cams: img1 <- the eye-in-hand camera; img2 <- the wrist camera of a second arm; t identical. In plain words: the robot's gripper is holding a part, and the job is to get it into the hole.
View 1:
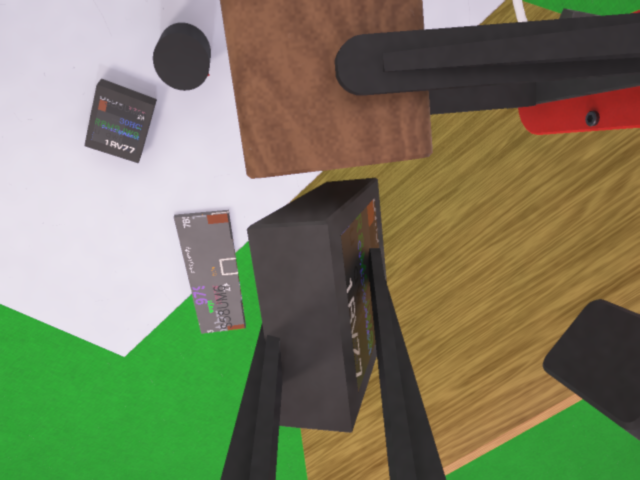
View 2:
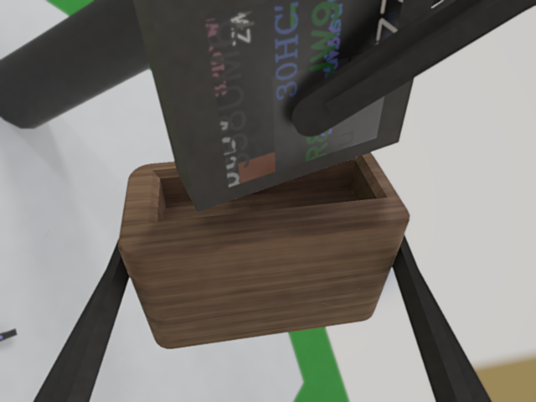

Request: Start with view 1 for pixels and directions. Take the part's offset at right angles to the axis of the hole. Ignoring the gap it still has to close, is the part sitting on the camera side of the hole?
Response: Yes
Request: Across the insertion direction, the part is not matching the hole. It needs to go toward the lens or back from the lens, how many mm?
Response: Back from the lens, 7 mm.
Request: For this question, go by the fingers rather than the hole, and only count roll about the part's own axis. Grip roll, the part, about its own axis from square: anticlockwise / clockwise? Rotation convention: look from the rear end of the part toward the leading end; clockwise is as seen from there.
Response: anticlockwise
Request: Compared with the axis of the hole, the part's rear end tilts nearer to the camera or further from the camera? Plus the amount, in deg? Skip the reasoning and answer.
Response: further, 3°
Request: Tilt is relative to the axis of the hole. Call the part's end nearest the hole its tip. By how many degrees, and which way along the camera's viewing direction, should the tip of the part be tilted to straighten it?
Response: 3° away from the camera
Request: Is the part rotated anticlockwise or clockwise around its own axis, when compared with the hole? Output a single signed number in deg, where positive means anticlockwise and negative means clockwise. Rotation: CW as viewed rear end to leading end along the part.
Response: +16
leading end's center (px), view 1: [325, 196]
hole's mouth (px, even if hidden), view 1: [322, 164]
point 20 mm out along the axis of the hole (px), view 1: [330, 237]
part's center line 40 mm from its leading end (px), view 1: [342, 337]
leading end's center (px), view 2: [290, 159]
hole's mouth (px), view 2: [265, 183]
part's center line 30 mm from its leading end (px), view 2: [291, 48]
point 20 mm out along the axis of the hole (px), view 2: [266, 121]
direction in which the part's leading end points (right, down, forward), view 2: [0.05, 0.72, 0.69]
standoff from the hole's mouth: 8 mm
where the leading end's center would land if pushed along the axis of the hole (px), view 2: [289, 181]
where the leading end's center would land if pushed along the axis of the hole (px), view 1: [322, 165]
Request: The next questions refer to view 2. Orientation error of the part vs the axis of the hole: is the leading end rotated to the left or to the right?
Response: right
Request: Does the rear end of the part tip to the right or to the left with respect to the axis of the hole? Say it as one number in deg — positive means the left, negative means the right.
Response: +3
